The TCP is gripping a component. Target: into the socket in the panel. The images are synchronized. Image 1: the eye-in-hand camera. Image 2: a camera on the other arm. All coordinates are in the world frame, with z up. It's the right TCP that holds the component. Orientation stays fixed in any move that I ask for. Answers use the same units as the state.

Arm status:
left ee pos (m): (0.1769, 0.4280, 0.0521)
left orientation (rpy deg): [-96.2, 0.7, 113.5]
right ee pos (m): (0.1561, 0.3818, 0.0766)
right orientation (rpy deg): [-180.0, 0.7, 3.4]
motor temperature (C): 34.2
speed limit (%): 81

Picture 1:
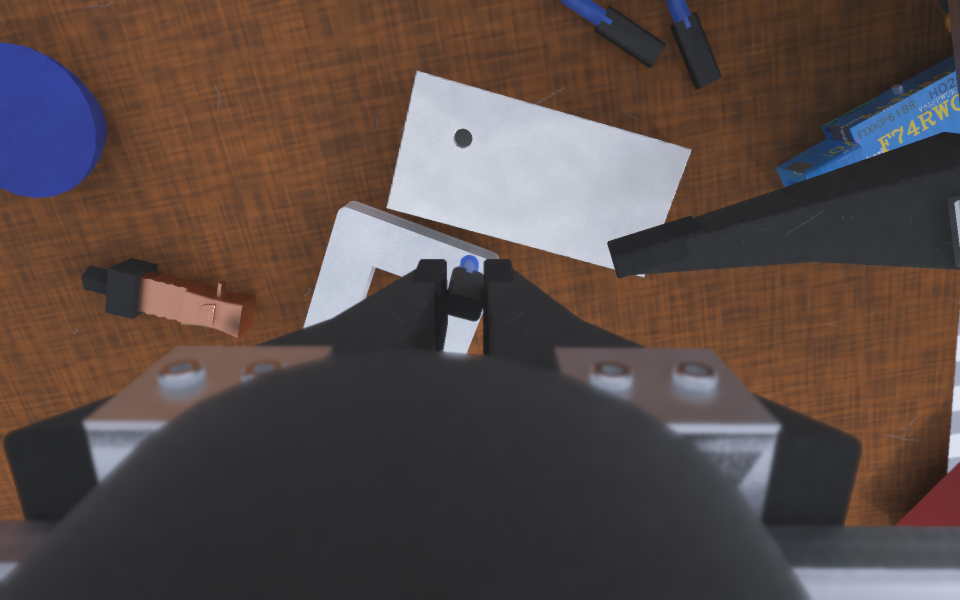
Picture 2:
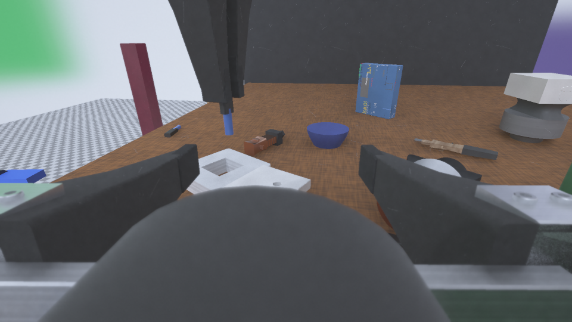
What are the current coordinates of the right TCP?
(0.1561, 0.3818, 0.0766)
